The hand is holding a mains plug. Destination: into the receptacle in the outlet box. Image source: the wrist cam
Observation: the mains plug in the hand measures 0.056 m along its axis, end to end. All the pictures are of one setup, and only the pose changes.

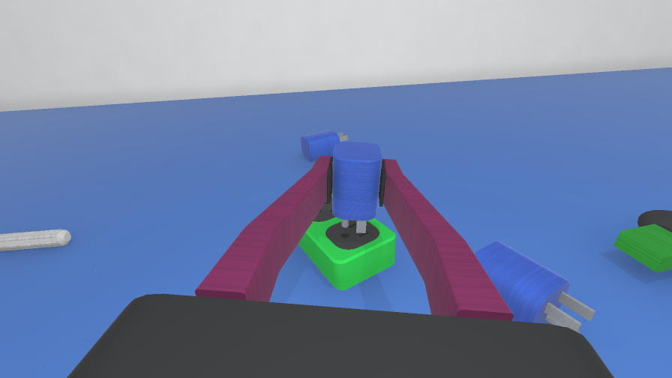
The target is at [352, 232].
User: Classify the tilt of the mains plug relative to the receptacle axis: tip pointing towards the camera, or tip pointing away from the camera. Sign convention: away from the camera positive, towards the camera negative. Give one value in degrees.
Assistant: 0

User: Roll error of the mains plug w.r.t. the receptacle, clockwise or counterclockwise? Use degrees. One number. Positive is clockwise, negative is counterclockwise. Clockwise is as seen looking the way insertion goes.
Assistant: 37

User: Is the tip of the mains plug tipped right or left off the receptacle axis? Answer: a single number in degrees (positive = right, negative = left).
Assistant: -4
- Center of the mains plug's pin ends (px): [353, 226]
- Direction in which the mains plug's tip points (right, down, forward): [-0.02, 0.87, 0.48]

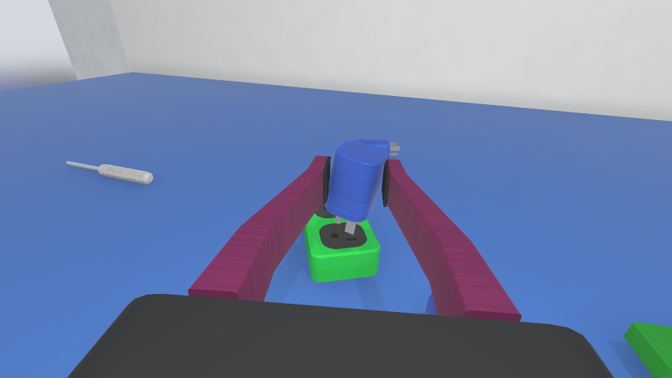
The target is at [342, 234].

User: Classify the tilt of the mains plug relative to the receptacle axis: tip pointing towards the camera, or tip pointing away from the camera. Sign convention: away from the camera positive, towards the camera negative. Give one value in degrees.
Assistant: 1

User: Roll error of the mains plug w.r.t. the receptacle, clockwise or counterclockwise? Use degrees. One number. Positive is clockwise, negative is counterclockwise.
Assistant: 34

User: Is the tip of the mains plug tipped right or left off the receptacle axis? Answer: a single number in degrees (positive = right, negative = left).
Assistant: -8
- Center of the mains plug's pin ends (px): [345, 225]
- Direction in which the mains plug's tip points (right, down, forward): [-0.16, 0.85, 0.50]

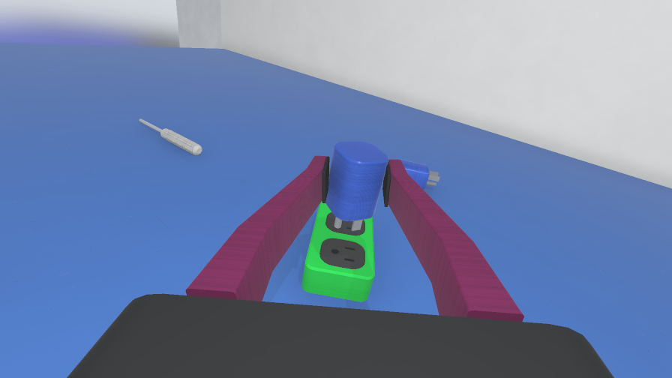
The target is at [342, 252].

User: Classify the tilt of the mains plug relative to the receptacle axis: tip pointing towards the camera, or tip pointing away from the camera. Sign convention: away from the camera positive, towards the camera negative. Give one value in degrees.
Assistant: 0

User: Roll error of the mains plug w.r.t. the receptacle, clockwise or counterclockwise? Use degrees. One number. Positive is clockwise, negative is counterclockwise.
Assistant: -30

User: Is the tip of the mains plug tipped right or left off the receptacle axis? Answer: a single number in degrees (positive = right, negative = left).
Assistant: 0
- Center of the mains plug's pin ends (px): [345, 225]
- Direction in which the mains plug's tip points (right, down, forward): [-0.16, 0.86, 0.49]

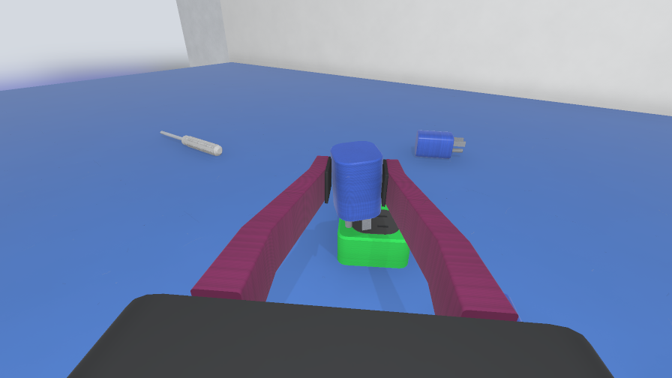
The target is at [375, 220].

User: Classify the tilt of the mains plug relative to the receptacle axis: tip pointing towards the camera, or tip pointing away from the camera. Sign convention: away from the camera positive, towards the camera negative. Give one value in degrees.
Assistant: 3

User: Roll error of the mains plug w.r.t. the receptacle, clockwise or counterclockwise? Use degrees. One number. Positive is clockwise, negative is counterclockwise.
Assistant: -16

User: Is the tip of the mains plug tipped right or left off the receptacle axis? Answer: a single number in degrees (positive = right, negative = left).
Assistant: 3
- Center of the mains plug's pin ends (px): [356, 225]
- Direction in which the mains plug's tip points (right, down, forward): [0.05, 0.85, 0.53]

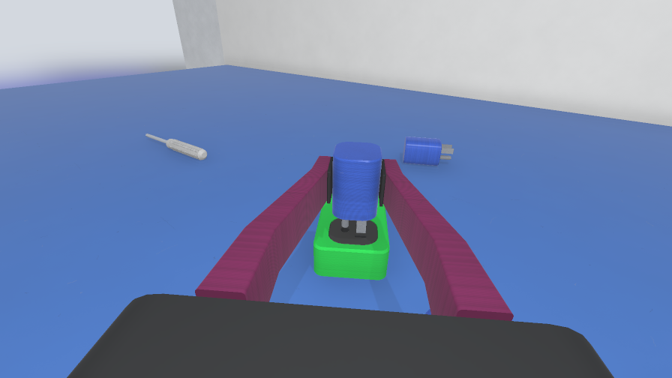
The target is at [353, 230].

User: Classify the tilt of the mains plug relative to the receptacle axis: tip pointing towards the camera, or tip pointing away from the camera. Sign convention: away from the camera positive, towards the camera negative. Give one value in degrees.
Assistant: 0

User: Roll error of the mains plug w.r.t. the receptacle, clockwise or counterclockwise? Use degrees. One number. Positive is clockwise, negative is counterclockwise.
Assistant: 0

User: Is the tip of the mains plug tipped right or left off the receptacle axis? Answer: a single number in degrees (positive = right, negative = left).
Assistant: 0
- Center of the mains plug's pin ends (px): [353, 226]
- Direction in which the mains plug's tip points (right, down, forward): [-0.02, 0.87, 0.48]

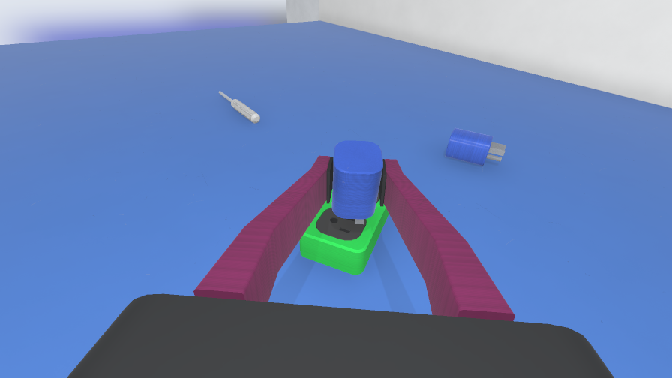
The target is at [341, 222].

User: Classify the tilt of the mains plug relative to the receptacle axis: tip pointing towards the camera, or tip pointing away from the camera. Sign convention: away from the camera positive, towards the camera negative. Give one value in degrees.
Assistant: 9

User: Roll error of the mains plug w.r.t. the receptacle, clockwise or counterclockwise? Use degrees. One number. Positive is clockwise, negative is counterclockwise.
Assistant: -22

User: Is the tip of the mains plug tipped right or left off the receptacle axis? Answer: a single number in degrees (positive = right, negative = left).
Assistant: -1
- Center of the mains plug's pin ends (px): [351, 216]
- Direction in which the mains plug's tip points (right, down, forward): [-0.04, 0.70, 0.71]

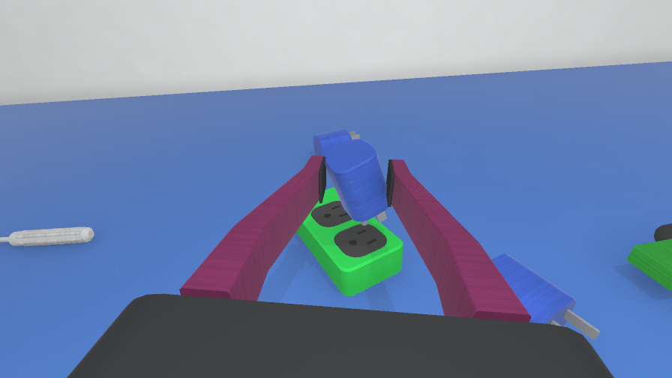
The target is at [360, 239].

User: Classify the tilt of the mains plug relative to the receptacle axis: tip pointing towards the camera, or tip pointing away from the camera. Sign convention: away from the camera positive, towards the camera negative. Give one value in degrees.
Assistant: 8

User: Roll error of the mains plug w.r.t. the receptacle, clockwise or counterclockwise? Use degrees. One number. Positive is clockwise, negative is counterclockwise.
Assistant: 6

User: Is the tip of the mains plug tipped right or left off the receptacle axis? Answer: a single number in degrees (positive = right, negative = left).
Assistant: 14
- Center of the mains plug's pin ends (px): [372, 219]
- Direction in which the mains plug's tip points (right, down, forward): [0.32, 0.75, 0.58]
